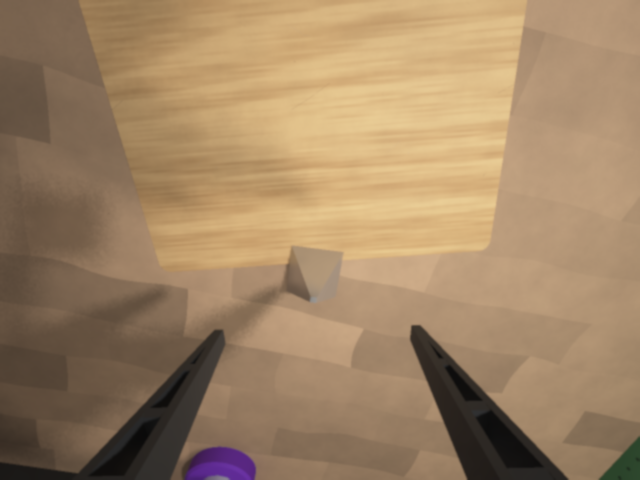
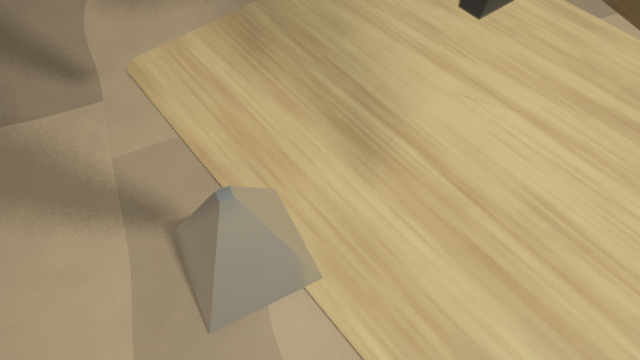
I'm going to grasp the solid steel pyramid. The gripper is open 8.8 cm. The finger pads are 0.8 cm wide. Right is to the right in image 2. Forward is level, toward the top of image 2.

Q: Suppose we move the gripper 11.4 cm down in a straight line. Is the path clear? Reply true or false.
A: true
